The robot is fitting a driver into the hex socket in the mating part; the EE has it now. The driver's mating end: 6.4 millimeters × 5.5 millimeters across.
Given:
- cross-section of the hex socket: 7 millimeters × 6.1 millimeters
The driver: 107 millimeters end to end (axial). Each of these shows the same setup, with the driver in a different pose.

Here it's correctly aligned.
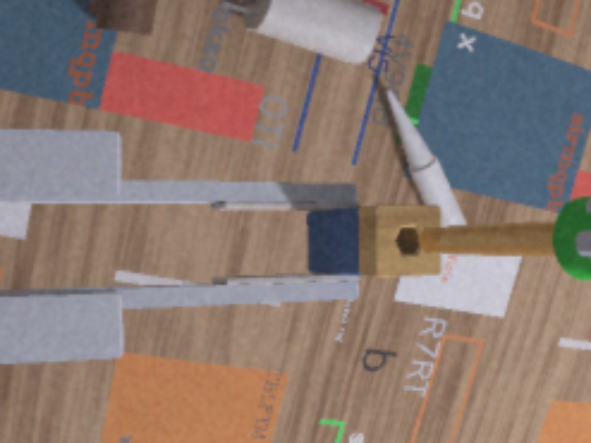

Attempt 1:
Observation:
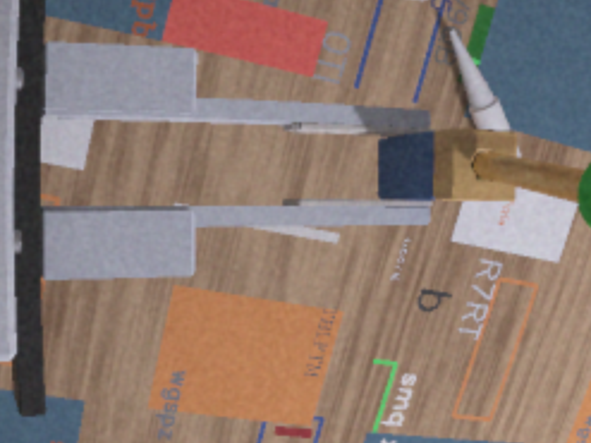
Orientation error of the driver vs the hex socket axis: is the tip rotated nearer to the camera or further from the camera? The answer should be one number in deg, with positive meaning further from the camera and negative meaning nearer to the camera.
6
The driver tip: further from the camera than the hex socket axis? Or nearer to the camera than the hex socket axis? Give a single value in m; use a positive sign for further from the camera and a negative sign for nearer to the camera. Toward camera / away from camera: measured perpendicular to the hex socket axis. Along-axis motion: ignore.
-0.0014
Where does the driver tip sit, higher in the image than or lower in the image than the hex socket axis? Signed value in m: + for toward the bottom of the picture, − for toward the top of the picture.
-0.0001
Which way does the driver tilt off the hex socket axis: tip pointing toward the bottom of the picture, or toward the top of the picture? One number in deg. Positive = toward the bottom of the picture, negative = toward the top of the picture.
-7
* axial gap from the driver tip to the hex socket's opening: 0.0022 m

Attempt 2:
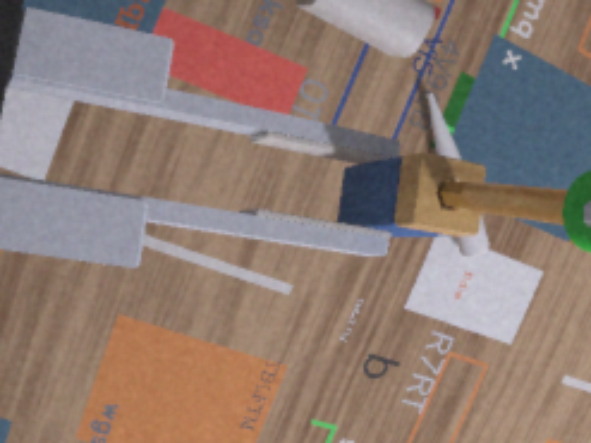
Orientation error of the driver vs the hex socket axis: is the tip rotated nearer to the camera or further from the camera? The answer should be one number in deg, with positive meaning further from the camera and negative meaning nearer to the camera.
4
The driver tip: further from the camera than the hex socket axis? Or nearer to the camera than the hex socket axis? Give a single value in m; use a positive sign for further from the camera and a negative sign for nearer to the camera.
0.0001
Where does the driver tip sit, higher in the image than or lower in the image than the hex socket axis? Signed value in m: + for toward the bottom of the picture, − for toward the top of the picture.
0.0000
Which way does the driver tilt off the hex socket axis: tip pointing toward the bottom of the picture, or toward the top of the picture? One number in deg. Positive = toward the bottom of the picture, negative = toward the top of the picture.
-6
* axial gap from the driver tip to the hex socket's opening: 0.0005 m

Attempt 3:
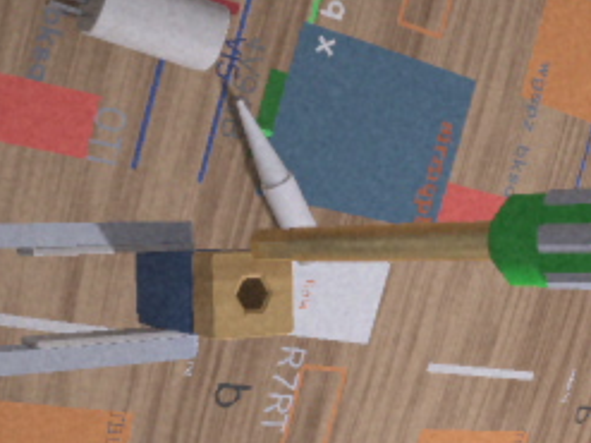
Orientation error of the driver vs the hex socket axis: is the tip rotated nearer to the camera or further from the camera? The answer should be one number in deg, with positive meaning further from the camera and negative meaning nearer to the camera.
-20
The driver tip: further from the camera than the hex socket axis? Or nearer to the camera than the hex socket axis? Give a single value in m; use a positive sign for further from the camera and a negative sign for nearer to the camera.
0.0000
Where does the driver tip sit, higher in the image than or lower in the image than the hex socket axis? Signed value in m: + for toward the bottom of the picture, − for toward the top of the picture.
-0.0093
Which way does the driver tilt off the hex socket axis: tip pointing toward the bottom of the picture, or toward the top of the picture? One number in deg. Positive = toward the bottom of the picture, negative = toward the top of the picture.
1
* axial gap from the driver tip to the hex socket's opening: 0.0011 m

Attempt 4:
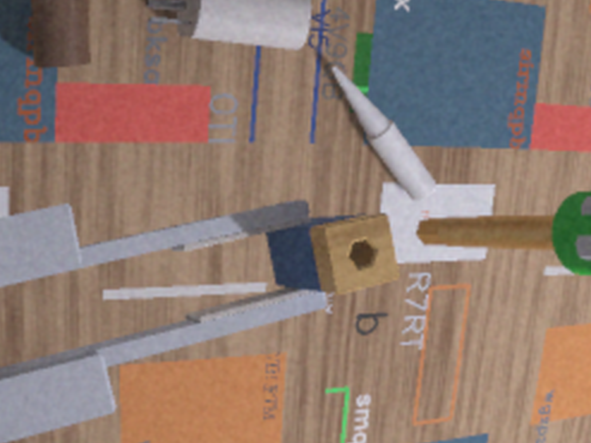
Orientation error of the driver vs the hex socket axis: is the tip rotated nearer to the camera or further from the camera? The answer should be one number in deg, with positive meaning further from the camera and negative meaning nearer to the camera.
0
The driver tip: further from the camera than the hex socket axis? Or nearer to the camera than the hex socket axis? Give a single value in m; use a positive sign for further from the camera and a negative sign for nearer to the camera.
0.0056
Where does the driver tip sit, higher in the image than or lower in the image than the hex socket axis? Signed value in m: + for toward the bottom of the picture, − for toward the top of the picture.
-0.0053
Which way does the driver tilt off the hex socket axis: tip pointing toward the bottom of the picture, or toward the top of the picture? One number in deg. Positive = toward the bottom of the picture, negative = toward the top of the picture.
-1
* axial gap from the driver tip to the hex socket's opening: 0.0210 m
